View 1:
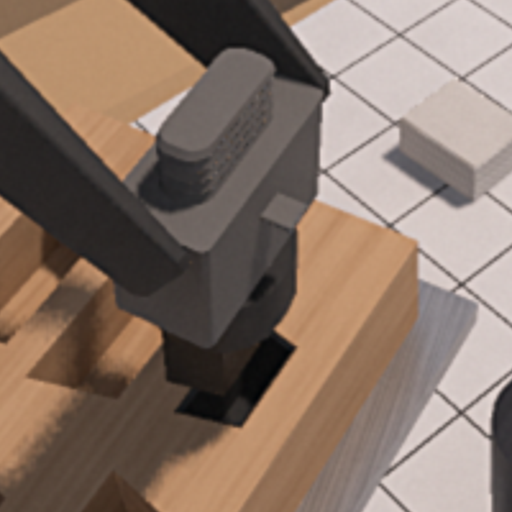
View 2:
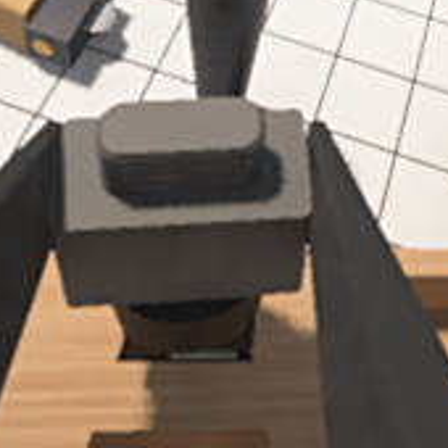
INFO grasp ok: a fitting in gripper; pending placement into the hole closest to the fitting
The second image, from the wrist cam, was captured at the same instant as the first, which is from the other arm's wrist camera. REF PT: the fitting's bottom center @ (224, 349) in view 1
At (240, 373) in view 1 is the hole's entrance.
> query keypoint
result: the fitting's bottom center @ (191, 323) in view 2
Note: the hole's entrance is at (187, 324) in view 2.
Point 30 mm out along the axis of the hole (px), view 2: (189, 260)
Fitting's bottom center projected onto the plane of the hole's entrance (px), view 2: (191, 337)
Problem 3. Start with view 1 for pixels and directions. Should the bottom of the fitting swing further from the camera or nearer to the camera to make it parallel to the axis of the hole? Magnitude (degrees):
1° nearer
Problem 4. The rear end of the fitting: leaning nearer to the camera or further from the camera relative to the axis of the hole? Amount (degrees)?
1° nearer
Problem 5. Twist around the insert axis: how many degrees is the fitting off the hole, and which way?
3°, counterclockwise
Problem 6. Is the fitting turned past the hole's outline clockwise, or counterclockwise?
counterclockwise
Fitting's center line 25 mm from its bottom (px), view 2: (188, 256)
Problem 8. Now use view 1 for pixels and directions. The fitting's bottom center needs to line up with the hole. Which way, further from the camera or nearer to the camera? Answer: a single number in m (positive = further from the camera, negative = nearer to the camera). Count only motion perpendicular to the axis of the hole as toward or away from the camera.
-0.001
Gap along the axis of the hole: 0.007 m
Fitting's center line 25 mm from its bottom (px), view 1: (221, 261)
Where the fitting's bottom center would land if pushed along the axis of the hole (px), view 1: (228, 371)
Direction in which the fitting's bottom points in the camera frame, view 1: [-0.03, 0.67, 0.74]
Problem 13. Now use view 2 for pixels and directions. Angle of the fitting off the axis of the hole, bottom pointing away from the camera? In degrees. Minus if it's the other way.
-5
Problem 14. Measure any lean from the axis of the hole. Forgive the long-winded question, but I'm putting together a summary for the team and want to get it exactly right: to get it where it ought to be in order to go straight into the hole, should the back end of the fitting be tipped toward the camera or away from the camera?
Toward
